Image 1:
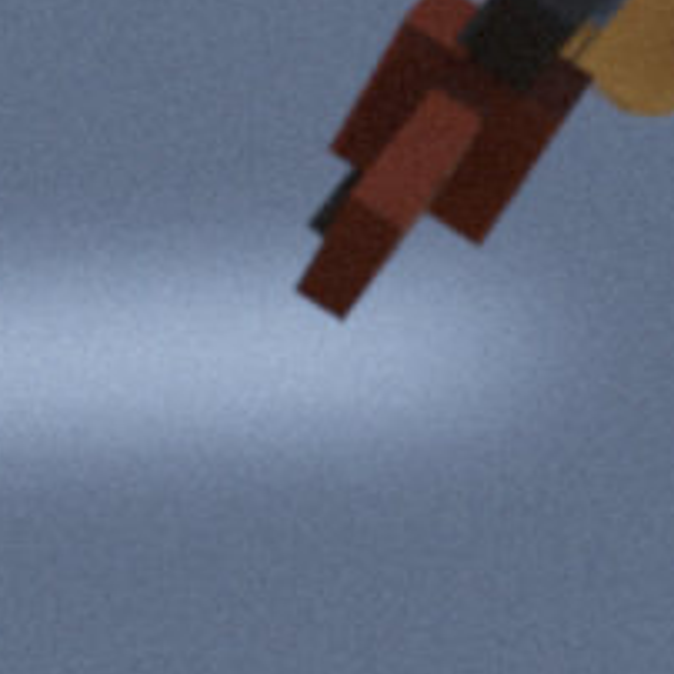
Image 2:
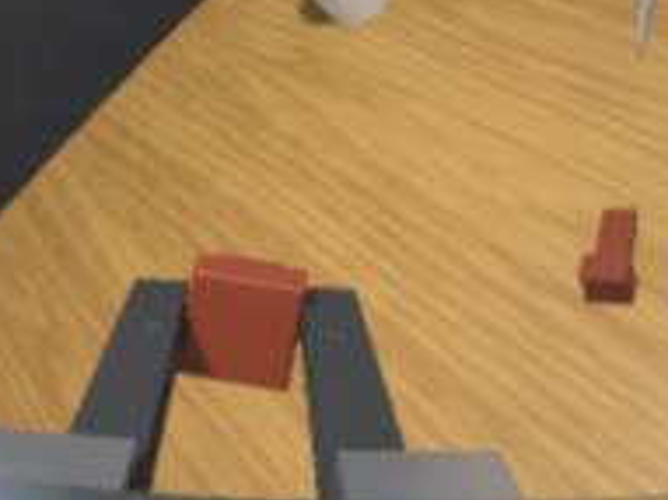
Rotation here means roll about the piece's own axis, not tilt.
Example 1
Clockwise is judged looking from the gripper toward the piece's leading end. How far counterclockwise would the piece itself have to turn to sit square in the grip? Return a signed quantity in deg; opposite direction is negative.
6
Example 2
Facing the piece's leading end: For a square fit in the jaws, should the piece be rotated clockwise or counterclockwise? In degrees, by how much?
clockwise, 6°
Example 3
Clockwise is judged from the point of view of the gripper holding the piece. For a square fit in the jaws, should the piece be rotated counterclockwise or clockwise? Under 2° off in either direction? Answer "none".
counterclockwise
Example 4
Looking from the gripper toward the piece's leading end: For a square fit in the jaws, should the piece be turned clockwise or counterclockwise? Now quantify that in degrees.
counterclockwise, 6°
